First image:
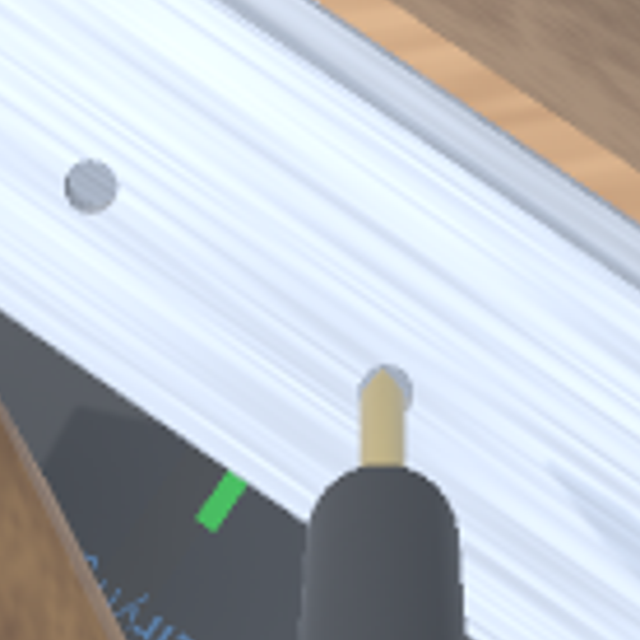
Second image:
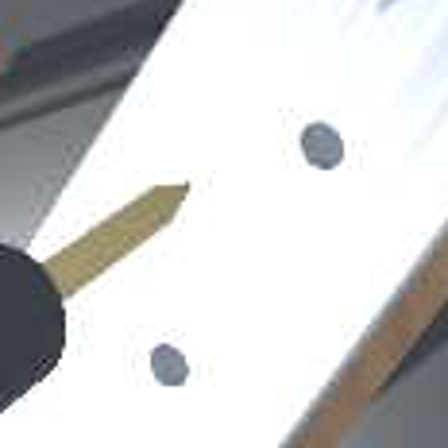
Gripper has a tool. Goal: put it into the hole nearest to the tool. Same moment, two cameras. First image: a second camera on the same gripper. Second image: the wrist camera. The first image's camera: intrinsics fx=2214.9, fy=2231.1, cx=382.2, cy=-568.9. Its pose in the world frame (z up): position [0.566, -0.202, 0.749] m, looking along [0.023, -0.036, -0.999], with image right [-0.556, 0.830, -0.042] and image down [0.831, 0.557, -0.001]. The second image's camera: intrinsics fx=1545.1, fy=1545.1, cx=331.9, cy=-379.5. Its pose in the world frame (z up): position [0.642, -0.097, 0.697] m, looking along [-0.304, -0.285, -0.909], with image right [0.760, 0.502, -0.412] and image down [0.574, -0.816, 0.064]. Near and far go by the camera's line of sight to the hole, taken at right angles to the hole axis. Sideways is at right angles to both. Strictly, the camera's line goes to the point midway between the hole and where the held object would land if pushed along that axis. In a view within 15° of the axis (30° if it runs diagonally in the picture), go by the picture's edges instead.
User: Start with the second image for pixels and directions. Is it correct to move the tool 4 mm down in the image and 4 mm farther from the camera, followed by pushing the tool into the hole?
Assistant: No. That move goes the wrong way. Move the tool 4 mm down in the image and 4 mm closer to the camera. Then push it straight in.
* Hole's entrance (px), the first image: (386, 392)
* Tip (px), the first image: (382, 372)
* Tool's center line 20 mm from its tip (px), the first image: (382, 515)
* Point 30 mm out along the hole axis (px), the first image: (366, 607)
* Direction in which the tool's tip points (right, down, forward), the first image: [0.00, 0.00, 1.00]
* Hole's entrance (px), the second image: (322, 145)
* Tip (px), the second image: (189, 184)
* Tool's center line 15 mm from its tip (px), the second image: (79, 263)
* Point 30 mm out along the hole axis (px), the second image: (125, 321)
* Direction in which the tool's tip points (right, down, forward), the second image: [0.41, -0.02, 0.91]
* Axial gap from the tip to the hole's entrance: 11 mm
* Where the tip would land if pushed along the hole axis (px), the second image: (255, 131)
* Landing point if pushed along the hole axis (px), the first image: (389, 309)
